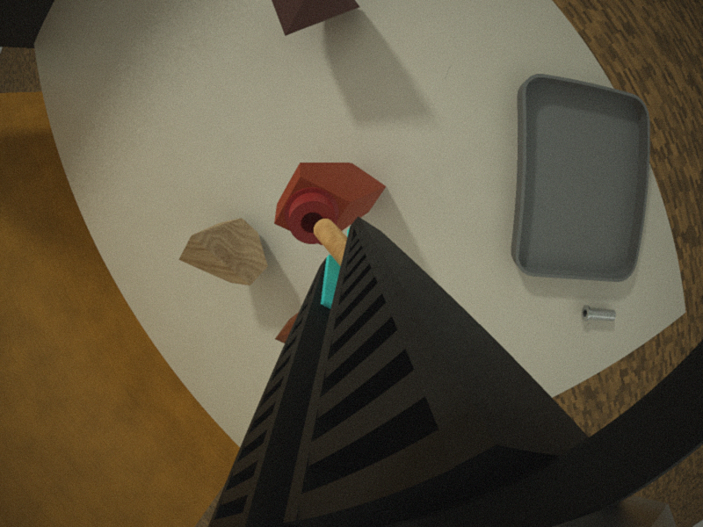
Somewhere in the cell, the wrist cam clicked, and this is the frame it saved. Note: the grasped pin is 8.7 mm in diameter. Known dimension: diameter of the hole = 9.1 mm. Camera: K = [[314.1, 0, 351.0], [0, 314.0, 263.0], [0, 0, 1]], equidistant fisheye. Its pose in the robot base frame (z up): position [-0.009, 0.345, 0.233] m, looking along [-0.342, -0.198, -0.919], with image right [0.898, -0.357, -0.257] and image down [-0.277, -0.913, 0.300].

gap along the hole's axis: 2.5 mm

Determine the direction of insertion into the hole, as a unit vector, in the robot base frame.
[-0.27, 0.39, -0.88]

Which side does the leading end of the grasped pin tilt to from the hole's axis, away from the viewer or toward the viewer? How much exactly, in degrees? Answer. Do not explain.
4° toward

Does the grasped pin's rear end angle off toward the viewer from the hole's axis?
no
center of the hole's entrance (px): (312, 223)
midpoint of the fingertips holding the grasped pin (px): (349, 249)
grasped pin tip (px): (323, 228)

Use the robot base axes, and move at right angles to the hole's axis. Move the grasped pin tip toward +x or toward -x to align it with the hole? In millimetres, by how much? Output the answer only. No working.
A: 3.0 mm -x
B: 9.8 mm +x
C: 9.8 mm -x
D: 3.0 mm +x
A
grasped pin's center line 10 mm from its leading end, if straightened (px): (325, 240)

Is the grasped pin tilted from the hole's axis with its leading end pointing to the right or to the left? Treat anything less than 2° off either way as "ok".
left

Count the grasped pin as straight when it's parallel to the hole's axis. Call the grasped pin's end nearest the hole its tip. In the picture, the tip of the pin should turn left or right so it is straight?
right

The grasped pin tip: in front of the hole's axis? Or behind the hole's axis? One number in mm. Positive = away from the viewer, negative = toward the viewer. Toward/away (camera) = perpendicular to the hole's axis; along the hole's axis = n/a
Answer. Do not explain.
1.8

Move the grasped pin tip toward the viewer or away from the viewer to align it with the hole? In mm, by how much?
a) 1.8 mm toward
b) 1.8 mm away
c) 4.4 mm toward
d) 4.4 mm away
a
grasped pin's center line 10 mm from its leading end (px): (334, 240)
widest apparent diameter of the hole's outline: 23 px
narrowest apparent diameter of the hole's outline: 20 px

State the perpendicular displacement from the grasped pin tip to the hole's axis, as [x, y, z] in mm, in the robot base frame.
[-3.0, 2.5, 2.0]
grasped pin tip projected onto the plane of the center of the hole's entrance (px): (323, 225)
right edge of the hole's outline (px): (324, 221)
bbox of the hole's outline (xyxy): [301, 212, 324, 233]
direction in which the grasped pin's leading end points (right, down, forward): [-0.46, -0.52, 0.72]
